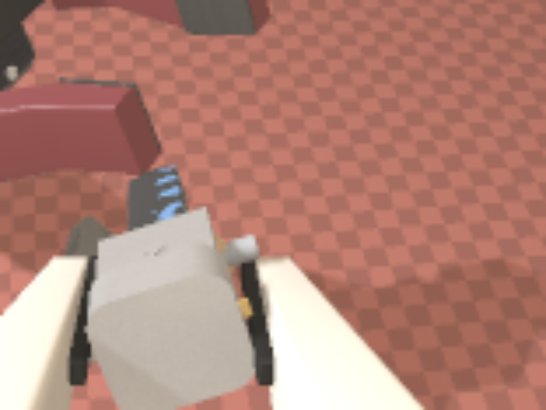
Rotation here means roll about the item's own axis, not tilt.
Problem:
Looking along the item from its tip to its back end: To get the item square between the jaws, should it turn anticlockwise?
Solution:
yes
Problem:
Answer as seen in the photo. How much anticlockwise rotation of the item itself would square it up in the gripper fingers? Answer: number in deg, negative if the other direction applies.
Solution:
-18
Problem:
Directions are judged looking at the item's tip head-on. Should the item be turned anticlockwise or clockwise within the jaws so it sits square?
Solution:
anticlockwise
